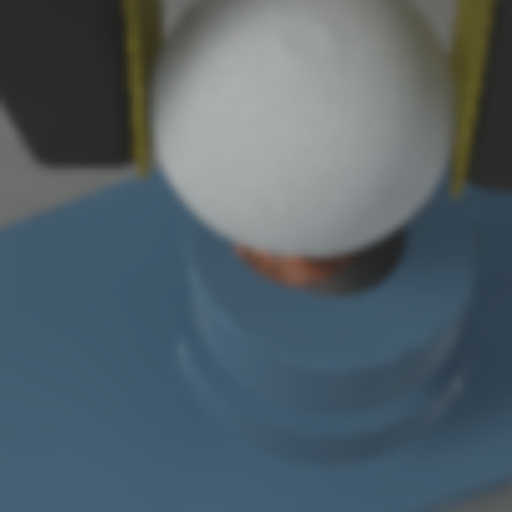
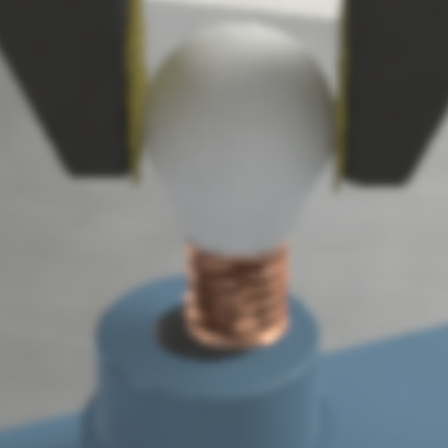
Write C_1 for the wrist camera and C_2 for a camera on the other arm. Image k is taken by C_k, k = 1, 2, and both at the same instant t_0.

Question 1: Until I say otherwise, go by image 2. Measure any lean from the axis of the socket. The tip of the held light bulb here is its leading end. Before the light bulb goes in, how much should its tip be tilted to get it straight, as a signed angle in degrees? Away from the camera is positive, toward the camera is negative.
+6°
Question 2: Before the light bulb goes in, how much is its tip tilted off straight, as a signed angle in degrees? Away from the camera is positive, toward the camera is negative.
-6°
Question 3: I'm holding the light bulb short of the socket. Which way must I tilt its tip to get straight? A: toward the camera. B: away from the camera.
B
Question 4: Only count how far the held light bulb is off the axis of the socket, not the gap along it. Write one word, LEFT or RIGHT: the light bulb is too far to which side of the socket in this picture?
RIGHT
